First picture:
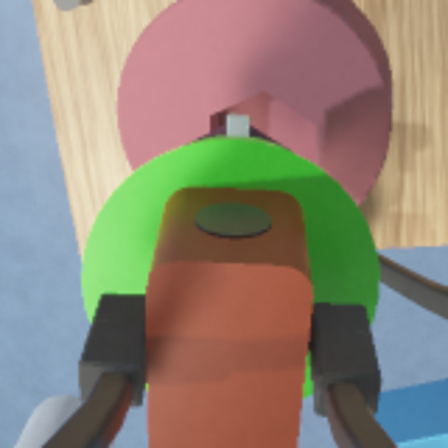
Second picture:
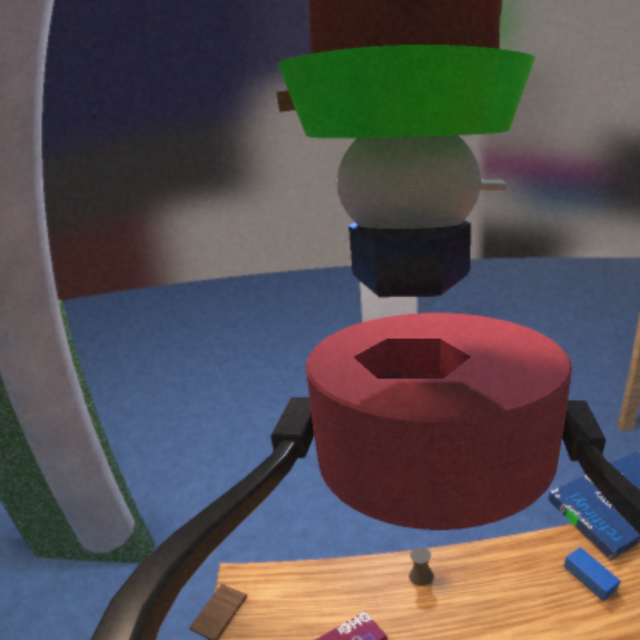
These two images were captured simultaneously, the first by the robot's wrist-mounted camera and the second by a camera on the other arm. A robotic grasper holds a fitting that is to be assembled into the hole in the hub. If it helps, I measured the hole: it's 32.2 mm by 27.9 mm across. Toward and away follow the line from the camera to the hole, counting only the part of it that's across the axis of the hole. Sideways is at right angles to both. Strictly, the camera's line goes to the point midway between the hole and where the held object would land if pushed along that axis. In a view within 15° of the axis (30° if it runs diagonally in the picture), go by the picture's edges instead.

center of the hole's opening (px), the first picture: [261, 149]
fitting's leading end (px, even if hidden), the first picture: [236, 176]
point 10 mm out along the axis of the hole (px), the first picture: [254, 161]
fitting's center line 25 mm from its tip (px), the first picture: [233, 219]
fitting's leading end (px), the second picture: [411, 276]
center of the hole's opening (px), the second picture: [411, 356]
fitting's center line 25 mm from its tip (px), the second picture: [408, 182]
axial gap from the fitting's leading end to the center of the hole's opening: 21.7 mm
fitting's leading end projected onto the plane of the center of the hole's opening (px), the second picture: [411, 353]
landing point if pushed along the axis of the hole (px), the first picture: [251, 148]

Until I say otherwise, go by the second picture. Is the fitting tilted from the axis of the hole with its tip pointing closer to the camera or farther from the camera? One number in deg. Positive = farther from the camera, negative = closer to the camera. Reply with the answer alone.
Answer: 9.6

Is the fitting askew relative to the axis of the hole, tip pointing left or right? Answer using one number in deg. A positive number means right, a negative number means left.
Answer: 1.1

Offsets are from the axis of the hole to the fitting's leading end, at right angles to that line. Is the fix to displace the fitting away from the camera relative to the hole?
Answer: No

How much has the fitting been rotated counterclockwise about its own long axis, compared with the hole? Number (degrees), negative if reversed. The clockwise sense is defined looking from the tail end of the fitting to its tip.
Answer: -0.1

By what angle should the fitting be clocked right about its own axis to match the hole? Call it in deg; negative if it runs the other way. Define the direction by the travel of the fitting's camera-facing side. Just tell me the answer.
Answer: 0.1
